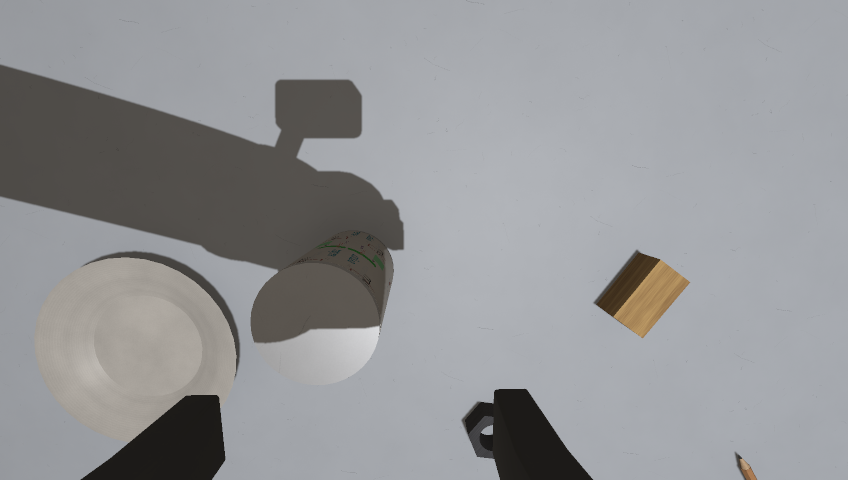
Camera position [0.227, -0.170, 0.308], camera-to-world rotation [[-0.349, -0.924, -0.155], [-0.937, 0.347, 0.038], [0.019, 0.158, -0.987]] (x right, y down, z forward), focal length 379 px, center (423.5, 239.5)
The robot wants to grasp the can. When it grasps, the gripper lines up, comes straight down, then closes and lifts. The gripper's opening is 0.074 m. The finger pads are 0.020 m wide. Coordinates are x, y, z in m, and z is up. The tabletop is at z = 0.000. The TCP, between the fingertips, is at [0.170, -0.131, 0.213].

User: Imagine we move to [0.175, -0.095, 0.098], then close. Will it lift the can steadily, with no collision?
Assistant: Yes
